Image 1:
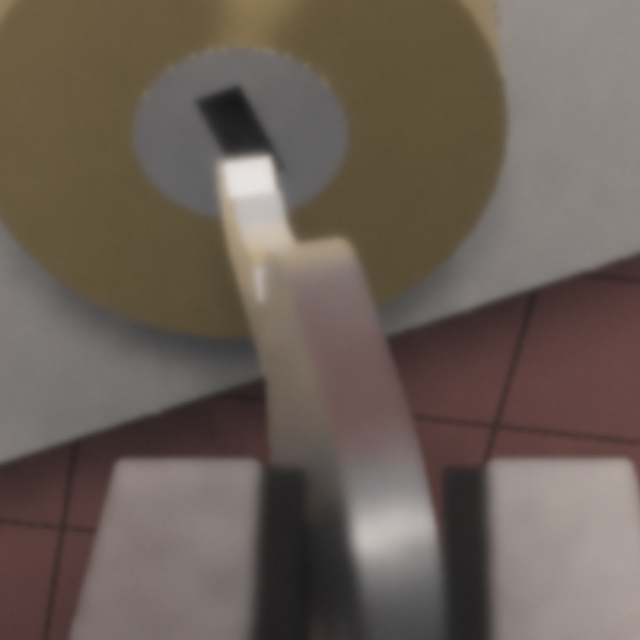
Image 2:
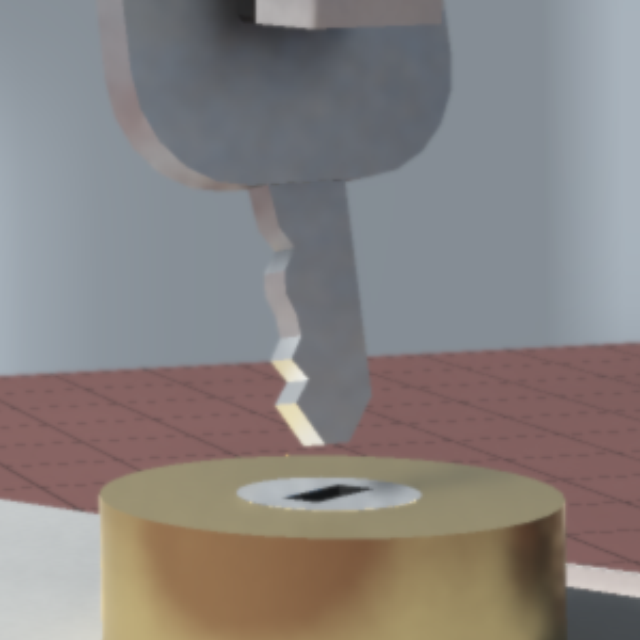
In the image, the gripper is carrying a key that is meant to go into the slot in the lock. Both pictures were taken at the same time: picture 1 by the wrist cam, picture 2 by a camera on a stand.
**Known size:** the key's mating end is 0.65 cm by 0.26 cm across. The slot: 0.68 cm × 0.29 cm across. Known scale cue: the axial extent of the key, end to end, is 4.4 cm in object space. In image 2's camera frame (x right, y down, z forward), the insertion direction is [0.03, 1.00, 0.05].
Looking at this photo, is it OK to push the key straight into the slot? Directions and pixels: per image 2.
No. Tilt the key's tail end 6 degrees right and 8 degrees closer to the camera, pivoting on its tip. Twist it 21 degrees counterclockwise, as seen from its tail end. Then slide it straight in.
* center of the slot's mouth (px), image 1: [240, 135]
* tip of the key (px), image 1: [239, 170]
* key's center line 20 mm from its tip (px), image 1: [306, 394]
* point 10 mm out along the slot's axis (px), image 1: [241, 242]
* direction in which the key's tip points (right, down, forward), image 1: [-0.22, -0.67, 0.71]
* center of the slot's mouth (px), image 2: [328, 493]
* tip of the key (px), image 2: [326, 443]
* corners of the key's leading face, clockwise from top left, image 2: [303, 445], [327, 443], [349, 441], [324, 444]
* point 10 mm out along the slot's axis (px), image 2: [326, 351]
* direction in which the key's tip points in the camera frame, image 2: [0.10, 0.99, -0.11]
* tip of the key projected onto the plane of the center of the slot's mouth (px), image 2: [327, 494]
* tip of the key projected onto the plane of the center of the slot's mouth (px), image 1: [239, 133]
